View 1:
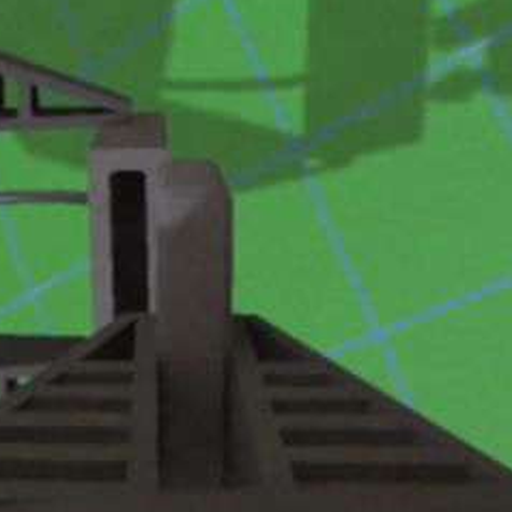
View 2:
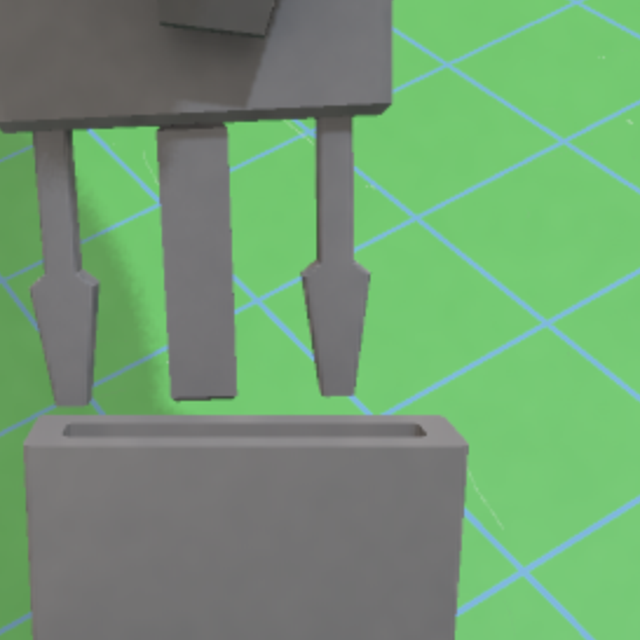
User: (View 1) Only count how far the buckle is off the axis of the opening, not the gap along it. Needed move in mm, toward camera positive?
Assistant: -4 mm
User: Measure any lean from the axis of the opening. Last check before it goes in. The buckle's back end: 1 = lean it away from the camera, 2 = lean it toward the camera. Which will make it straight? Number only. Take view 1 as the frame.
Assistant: 1
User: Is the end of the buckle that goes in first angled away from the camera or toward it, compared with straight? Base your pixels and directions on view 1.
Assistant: away
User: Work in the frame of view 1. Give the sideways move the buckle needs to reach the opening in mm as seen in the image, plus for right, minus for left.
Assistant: -8 mm
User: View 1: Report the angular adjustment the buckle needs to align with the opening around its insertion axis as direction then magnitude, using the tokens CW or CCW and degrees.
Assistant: CCW 2
